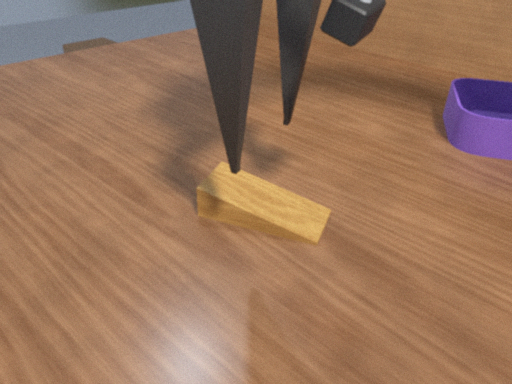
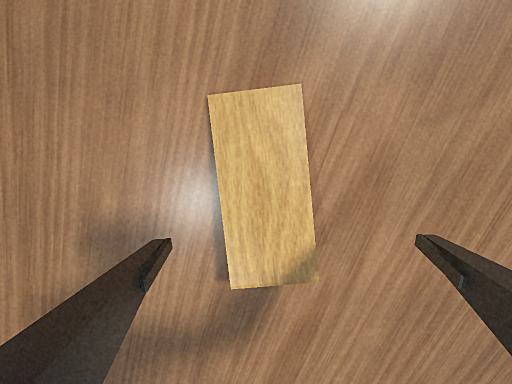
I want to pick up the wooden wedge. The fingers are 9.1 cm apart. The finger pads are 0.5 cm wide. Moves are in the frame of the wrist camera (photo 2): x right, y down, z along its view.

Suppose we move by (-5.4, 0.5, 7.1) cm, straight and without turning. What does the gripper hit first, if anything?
The wooden wedge

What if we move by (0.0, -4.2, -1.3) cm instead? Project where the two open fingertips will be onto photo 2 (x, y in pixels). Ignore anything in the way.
(160, 124) and (438, 116)

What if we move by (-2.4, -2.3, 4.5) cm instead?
(152, 186) and (320, 182)

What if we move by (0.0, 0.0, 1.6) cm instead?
(183, 237) and (393, 233)

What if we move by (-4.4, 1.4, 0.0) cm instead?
(58, 279) and (297, 276)

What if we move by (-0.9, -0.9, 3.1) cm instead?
(172, 214) and (358, 210)

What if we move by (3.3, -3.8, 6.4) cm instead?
(257, 161) and (407, 157)

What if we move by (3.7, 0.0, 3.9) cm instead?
(265, 229) and (442, 226)

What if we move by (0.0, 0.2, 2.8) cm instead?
(189, 236) and (380, 232)
